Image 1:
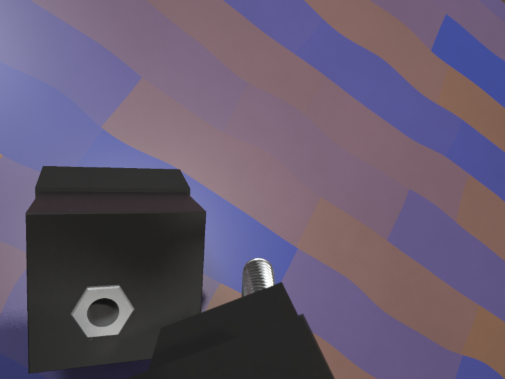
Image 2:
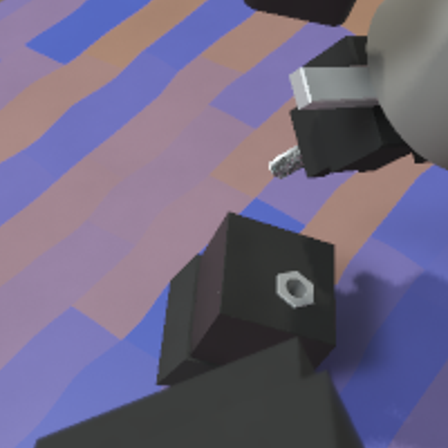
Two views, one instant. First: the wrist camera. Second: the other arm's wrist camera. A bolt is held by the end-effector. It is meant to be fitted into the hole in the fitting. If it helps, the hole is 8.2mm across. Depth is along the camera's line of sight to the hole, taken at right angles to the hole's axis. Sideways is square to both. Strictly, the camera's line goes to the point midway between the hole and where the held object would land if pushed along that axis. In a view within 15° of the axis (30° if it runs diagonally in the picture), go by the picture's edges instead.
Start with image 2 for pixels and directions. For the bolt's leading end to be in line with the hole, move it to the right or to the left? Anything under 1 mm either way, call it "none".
Right
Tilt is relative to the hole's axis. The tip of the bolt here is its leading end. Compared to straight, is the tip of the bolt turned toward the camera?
No
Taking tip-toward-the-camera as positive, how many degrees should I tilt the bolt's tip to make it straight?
12 degrees
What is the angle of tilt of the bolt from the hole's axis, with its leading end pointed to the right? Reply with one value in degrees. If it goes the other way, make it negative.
-18
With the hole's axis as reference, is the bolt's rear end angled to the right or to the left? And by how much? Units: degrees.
18° right
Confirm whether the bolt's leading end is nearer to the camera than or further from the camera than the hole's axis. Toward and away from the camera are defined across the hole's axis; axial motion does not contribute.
Further
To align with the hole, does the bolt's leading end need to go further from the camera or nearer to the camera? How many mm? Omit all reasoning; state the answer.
26.7 mm nearer
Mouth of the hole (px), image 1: x=103, y=312
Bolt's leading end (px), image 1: x=258, y=271
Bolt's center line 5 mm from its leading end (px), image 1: x=258, y=281
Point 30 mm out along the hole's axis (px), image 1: x=105, y=376
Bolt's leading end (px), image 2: x=278, y=168
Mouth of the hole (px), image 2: x=296, y=288
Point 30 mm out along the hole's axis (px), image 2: x=334, y=238
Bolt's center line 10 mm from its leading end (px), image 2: x=293, y=160
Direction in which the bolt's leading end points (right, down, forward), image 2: [-0.53, 0.28, 0.80]
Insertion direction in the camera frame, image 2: [-0.40, 0.61, 0.69]
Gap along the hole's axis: 17.6 mm
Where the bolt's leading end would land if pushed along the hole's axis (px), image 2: x=259, y=198
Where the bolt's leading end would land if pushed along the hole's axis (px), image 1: x=237, y=249
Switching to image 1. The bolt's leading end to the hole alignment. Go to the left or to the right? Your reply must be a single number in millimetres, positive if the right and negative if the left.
-39.9
